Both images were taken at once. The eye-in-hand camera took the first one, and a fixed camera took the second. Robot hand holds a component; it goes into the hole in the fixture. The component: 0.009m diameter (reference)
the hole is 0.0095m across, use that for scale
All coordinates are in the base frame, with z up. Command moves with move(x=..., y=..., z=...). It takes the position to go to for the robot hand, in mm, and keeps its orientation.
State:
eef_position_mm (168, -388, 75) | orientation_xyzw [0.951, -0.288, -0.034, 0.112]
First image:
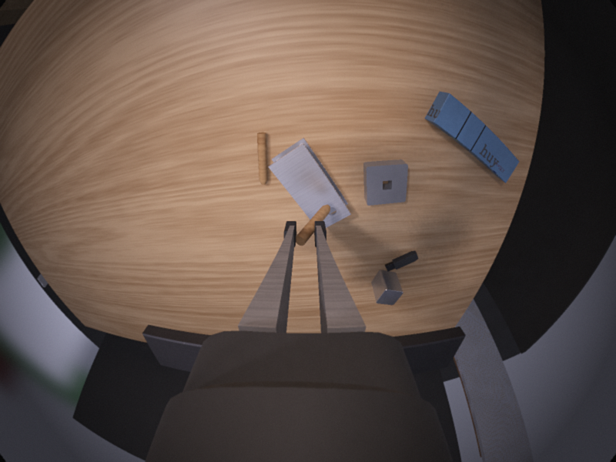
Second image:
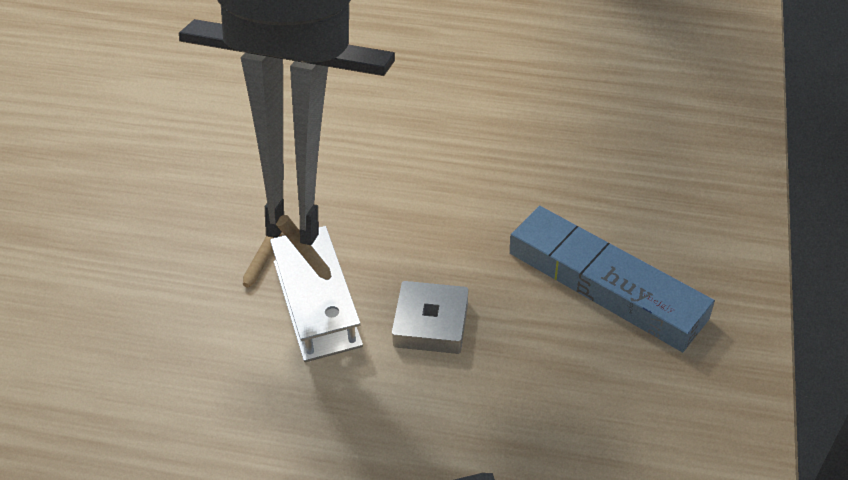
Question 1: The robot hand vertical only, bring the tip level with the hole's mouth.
move(x=168, y=-388, z=59)
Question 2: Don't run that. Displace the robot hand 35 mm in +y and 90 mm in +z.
move(x=168, y=-353, z=165)
